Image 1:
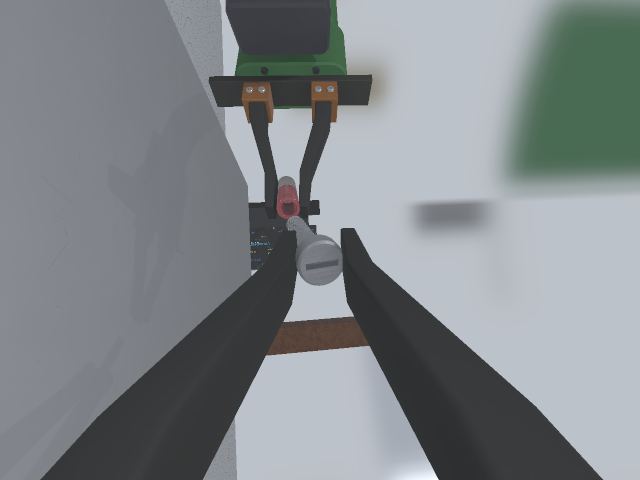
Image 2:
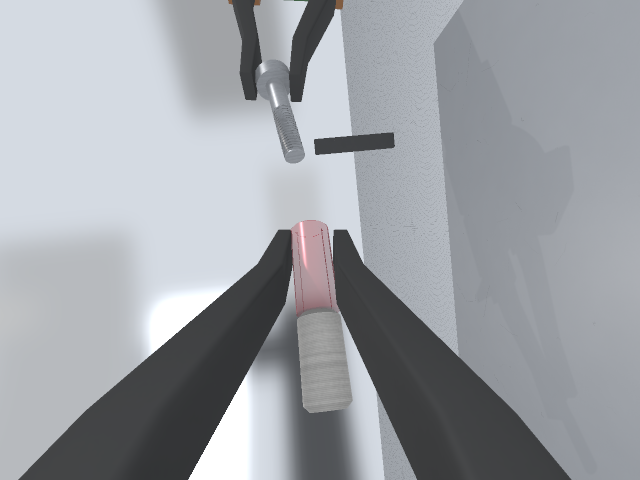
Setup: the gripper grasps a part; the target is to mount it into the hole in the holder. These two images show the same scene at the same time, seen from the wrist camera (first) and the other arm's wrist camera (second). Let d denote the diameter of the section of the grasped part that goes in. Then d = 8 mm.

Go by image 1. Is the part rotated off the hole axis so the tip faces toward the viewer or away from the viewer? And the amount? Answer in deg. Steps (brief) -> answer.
Tip at (295, 224)
30 mm back along its center line: (311, 247)
If it were straight, that would be at (298, 255)
The difference has a component of 6.2 px toward the viewer
At about 2.53 px/mm, that's 6.2 / 2.53 = 2.5 mm
Its tail end leans asin(2.5 / 30) = 5° that way, so its tip points away from the viewer
=> 5° away

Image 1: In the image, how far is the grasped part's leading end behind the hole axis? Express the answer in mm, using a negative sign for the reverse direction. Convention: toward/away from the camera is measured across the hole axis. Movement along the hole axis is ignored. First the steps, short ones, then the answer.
Image 1: tip at (295, 224), hole at (288, 208)
Image 2: tip at (295, 157), hole at (309, 229)
Let g be the gap along the axis, d the offset away from image 1's camera, and s the offset to the right in image 1
s ≈ 2.5 mm
In image 1 it looks 7.0 mm out along the axis: 0.32 g + 0.95 d - 0.02 s = 7.0
In image 2 it looks 27.1 mm out along the axis: 0.86 g - 0.51 d + 0.03 s = 27.1
Solving: g = 29.9 mm, d = -2.6 mm
=> -2.6

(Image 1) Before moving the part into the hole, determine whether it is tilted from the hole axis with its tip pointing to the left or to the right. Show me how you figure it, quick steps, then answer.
Tip at (295, 224)
30 mm back along its center line: (311, 247)
If it were straight, that would be at (298, 255)
The difference has a component of 12.7 px to the right
At about 2.85 px/mm, that's 12.7 / 2.85 = 4.5 mm
Its tail end leans asin(4.5 / 30) = 9° that way, so its tip points to the left
=> Left
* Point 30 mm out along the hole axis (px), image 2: (301, 161)
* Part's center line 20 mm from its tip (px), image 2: (283, 117)
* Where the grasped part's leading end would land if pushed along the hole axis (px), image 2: (301, 225)
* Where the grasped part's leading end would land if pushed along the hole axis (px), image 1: (292, 203)

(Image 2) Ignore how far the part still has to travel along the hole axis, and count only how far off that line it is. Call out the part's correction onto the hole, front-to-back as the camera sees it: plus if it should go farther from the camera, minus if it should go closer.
+2.9 mm
